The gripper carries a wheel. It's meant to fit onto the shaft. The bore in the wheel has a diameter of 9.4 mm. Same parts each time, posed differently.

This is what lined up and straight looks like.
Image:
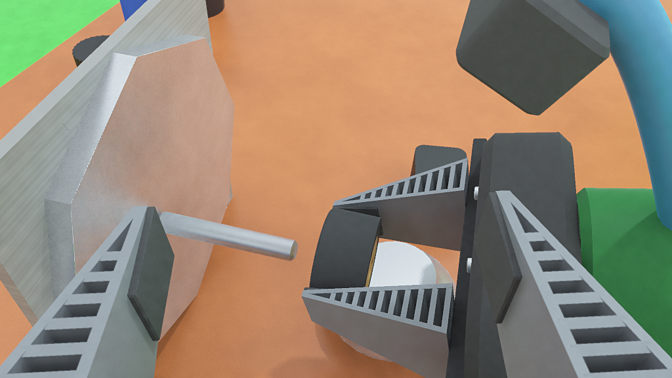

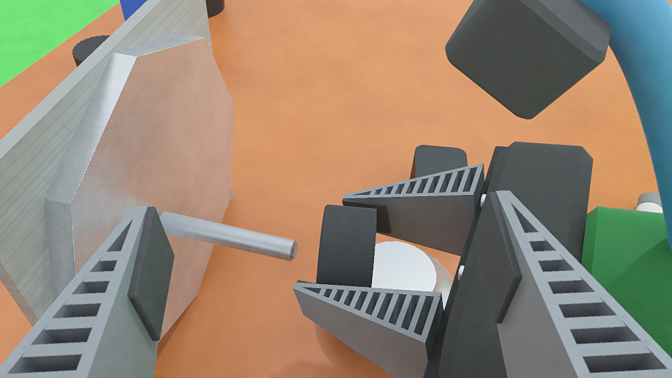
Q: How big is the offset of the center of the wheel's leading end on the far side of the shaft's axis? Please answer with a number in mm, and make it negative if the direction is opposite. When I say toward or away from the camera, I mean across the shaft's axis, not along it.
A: -4

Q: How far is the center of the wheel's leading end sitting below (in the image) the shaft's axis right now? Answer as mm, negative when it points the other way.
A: 0

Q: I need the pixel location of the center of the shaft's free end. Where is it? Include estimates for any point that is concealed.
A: (295, 251)

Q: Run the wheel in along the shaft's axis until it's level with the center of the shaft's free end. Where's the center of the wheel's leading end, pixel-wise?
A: (294, 249)

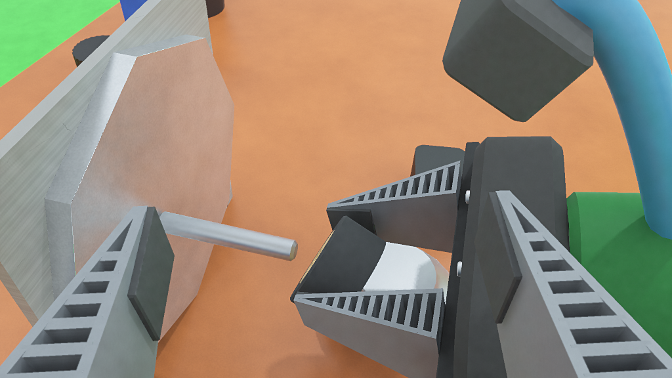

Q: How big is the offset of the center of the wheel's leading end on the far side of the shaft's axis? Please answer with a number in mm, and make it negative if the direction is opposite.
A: 2

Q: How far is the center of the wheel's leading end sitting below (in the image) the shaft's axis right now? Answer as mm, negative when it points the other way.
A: 0

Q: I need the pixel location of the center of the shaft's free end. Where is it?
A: (295, 251)

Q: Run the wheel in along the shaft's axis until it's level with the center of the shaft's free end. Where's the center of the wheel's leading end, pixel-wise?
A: (296, 252)

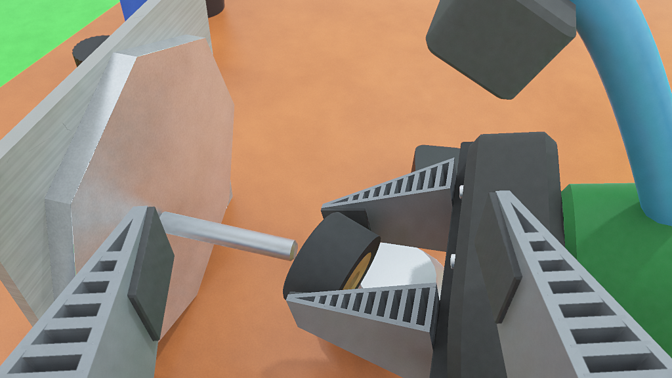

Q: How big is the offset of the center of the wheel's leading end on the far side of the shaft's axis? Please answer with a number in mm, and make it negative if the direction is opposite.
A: 0

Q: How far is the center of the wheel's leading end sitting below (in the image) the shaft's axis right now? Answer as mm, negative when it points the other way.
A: 0

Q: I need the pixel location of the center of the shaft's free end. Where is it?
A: (295, 251)

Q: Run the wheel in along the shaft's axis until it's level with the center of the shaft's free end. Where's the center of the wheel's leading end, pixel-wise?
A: (295, 251)

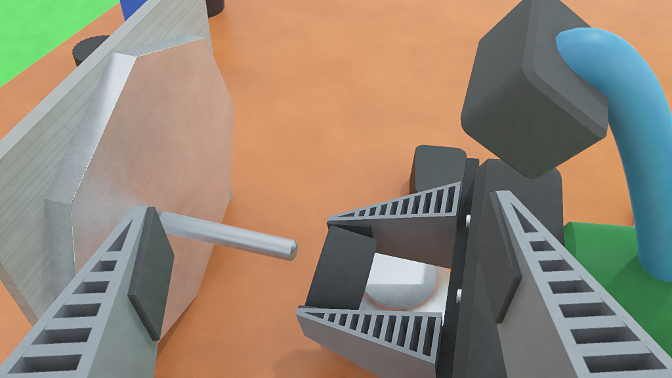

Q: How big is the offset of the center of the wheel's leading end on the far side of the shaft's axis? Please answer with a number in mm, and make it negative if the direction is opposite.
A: 8

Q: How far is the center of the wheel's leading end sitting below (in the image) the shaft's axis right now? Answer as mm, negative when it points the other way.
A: 7

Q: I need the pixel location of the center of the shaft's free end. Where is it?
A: (295, 251)

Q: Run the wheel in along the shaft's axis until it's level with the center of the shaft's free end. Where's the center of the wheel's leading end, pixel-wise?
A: (295, 267)

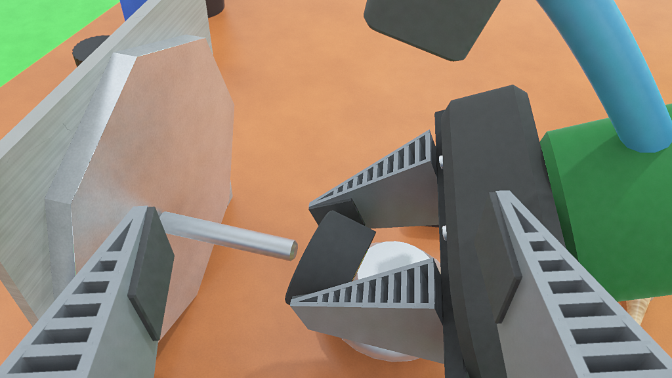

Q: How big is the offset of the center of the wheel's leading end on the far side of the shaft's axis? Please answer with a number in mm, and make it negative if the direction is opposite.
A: -3

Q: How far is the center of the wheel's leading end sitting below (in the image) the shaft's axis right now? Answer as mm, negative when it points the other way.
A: 1

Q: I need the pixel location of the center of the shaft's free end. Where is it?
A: (295, 251)

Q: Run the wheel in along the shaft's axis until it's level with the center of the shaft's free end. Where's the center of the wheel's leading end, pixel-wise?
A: (294, 252)

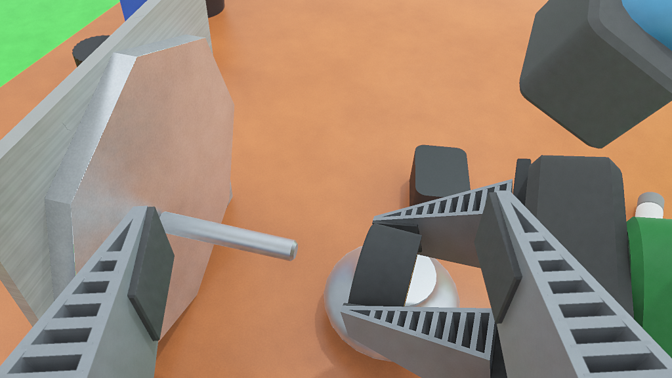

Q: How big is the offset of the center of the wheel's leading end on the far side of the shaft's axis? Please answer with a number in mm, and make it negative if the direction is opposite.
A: 2

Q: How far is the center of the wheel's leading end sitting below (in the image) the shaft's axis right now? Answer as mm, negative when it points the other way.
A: 3

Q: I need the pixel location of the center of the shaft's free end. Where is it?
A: (295, 251)

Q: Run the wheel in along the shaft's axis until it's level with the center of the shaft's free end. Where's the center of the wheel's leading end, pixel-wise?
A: (295, 257)

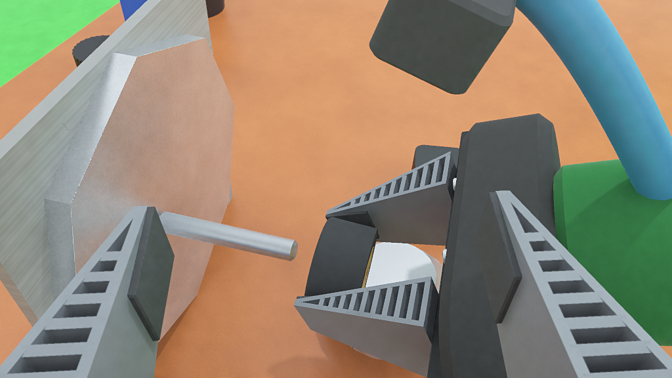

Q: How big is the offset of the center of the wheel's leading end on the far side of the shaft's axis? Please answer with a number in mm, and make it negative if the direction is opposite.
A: 3

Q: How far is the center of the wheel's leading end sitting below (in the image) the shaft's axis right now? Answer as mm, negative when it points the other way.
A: 4

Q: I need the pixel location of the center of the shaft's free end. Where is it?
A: (295, 251)

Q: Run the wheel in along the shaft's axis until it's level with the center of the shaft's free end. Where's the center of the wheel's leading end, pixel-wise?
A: (295, 260)
